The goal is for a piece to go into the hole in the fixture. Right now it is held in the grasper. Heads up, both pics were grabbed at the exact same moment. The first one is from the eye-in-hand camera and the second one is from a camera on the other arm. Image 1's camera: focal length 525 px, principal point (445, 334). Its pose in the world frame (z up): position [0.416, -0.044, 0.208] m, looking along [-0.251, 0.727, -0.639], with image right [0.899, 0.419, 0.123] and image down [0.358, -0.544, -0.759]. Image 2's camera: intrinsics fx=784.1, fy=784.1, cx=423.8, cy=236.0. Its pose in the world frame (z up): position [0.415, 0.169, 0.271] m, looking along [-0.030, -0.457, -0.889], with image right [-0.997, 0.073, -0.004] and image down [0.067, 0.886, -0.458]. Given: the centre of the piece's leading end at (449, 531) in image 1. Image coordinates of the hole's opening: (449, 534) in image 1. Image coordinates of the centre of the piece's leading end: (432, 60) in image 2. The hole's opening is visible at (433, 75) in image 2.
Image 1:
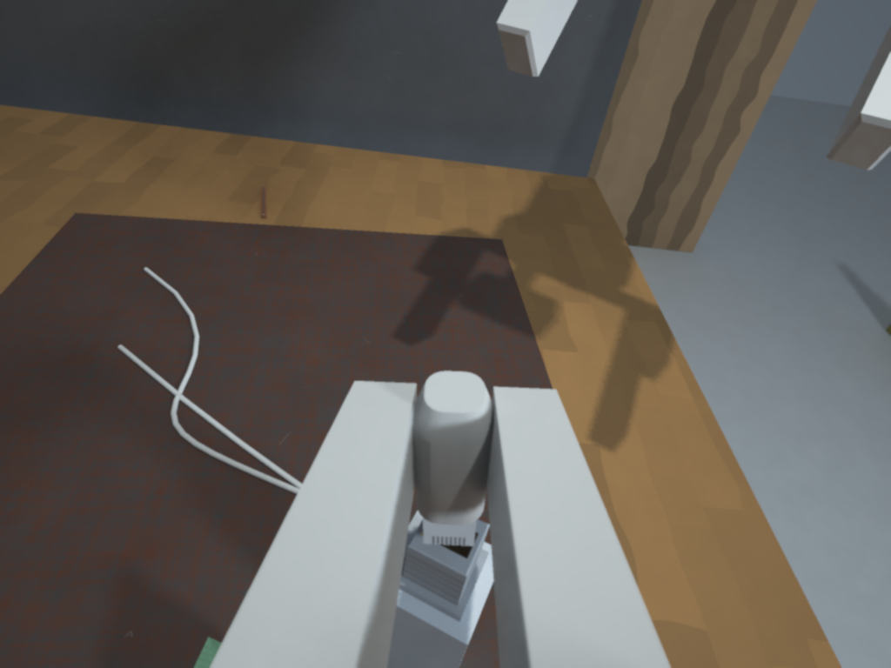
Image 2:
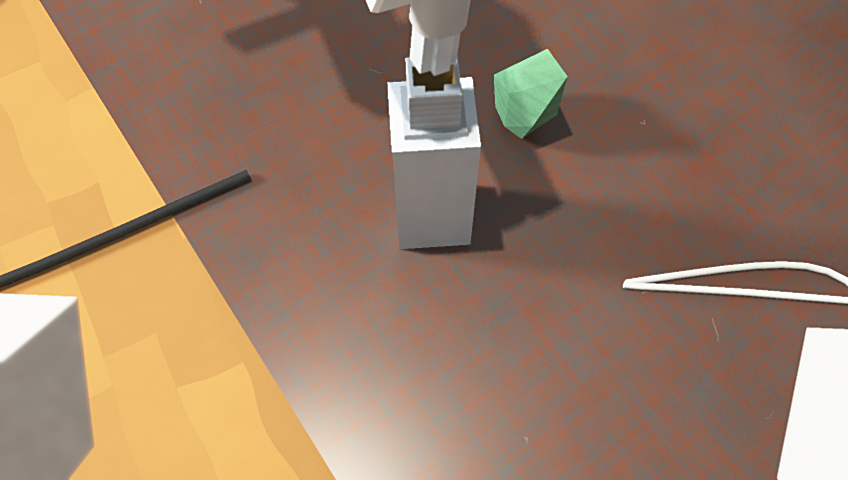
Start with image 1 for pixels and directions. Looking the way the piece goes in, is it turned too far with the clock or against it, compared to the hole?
Against it
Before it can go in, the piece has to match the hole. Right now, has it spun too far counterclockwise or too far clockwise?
counterclockwise
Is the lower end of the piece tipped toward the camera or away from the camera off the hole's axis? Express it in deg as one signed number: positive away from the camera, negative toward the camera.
3
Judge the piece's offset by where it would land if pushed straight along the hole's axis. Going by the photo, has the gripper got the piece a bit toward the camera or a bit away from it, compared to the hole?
A bit toward the camera, 1.9 mm.
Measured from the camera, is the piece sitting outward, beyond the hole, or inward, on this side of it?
Inward
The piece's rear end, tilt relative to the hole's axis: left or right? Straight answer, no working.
left
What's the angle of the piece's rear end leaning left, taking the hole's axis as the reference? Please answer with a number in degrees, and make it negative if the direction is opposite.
6
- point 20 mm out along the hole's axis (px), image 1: (461, 487)
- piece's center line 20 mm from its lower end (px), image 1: (451, 484)
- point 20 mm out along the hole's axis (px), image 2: (433, 27)
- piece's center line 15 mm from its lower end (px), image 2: (437, 21)
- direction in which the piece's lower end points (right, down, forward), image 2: [-0.08, 0.52, 0.85]
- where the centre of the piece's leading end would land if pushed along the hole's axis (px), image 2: (432, 70)
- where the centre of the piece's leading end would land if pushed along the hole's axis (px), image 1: (446, 540)
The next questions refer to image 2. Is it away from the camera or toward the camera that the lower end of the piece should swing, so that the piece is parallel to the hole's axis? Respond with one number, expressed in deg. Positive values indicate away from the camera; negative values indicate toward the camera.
4
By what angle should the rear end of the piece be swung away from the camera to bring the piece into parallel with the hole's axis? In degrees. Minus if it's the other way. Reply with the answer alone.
-4
